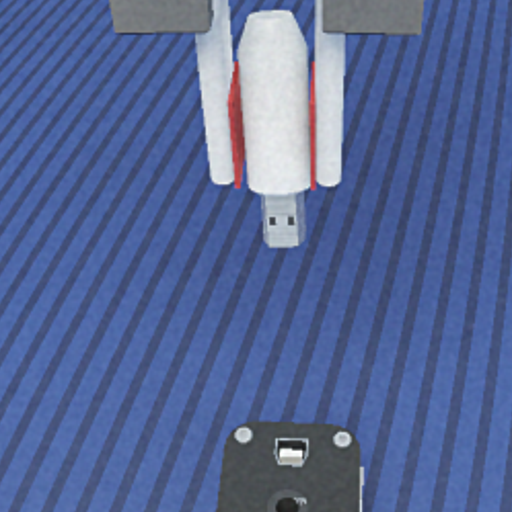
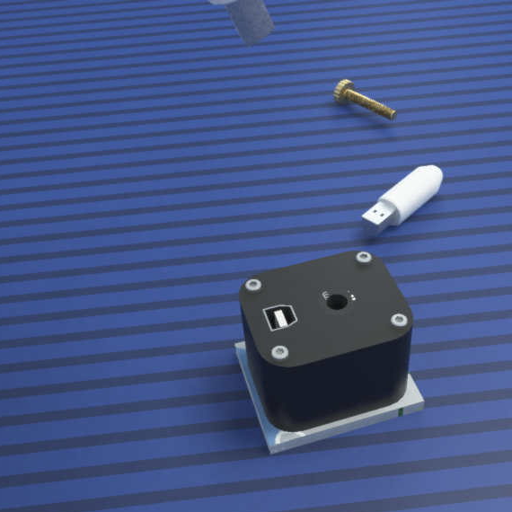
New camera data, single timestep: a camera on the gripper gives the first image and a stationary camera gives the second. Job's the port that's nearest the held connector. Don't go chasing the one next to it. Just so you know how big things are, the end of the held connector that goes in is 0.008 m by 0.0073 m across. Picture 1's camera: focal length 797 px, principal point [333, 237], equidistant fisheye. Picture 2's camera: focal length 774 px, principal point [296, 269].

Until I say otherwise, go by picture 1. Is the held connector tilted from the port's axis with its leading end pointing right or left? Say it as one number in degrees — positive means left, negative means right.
-1.4
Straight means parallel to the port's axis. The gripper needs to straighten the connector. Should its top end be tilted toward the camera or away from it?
toward
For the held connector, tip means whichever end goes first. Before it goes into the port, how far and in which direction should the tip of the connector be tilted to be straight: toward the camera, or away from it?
20.2° away from the camera
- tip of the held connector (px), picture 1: [284, 238]
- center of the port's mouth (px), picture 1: [291, 452]
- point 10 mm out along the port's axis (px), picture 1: [290, 435]
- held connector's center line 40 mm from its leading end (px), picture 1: [271, 38]
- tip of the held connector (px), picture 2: [256, 30]
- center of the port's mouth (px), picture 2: [280, 316]
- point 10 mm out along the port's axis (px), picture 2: [278, 293]
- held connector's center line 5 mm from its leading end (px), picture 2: [247, 12]
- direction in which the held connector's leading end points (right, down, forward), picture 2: [0.34, 0.55, 0.76]
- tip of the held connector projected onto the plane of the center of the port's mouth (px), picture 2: [279, 313]
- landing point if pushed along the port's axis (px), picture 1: [295, 452]
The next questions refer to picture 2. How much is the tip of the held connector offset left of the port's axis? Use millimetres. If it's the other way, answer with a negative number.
0.2
